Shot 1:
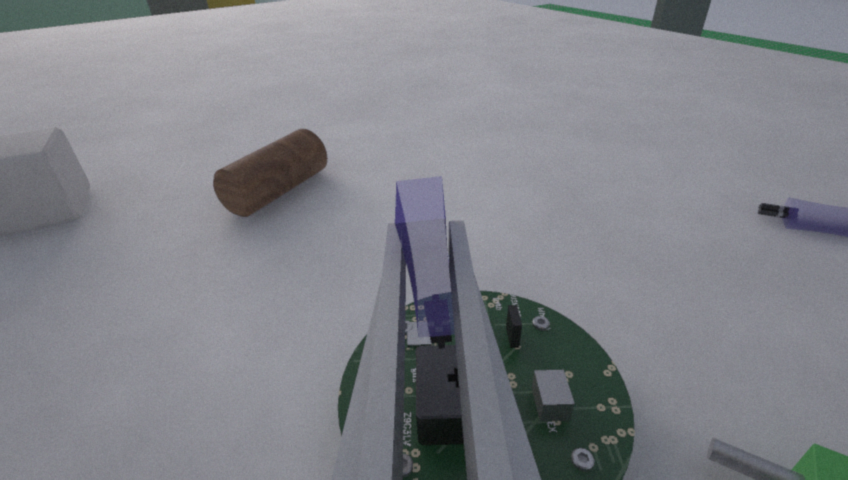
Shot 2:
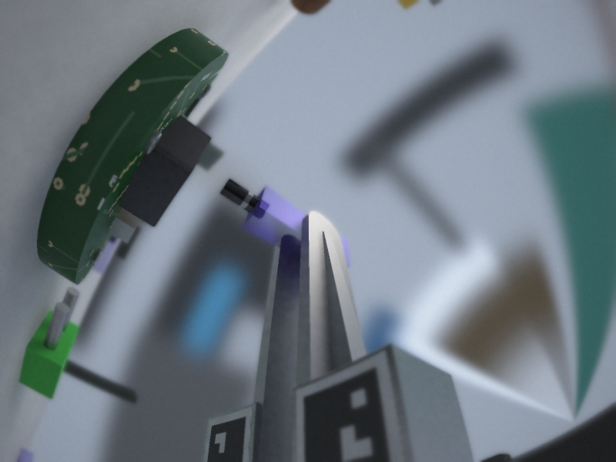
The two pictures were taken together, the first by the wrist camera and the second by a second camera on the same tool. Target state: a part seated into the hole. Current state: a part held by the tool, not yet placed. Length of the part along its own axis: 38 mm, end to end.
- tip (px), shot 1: (441, 340)
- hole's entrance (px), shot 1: (459, 377)
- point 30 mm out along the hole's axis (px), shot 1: (461, 272)
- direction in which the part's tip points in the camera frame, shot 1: [0.12, 0.75, 0.66]
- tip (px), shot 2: (224, 185)
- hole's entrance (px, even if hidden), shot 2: (183, 181)
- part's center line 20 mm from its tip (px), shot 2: (288, 227)
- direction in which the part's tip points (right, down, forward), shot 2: [-0.78, -0.52, -0.34]
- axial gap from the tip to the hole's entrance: 9 mm
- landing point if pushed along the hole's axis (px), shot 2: (194, 164)
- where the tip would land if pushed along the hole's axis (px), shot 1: (441, 367)
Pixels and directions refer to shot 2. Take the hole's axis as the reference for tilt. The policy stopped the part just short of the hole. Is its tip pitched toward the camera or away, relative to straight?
Its tip is pitched away from the camera.
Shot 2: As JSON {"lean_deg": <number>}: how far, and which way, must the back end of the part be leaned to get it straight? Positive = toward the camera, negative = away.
{"lean_deg": -7}
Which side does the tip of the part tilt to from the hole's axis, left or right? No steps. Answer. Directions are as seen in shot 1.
right
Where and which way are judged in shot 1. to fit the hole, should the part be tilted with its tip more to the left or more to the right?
left
